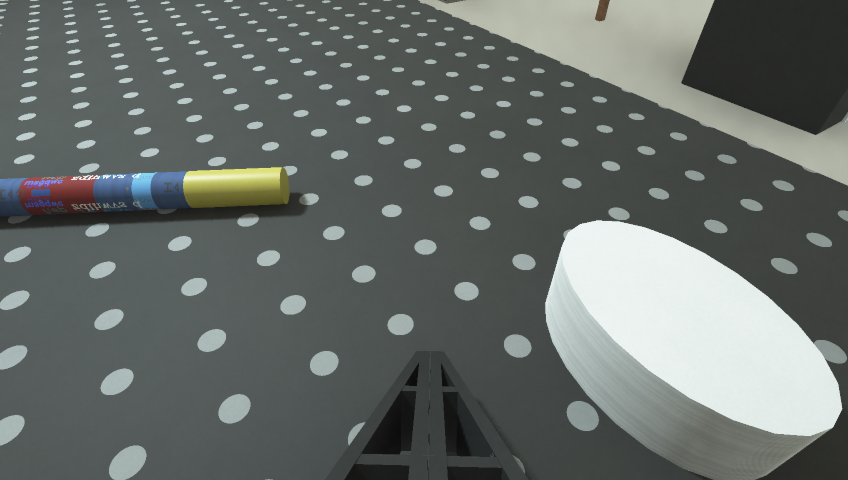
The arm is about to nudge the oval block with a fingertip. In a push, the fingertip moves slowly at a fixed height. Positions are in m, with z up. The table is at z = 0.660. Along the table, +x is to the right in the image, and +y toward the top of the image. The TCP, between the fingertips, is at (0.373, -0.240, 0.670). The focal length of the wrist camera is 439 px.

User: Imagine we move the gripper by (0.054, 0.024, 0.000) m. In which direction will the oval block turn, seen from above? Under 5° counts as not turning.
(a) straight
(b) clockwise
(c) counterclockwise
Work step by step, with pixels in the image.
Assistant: The push goes from (429, 370) to (594, 304).
In the image, it goes mostly right.
The center of mass is at (661, 334). Projected to the push's height, it's at (656, 342).
The push's line passes above the center of mass.
Pushing right, above the center of mass, turns it clockwise.
Answer: b

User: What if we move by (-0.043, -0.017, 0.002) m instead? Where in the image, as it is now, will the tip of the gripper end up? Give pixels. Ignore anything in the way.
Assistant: (262, 426)

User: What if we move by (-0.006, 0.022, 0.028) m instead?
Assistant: (409, 243)

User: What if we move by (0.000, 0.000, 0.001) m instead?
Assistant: (429, 368)

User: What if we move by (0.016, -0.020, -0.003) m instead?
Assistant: (492, 444)

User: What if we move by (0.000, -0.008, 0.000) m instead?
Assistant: (430, 397)

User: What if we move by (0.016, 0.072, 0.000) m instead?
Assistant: (467, 212)
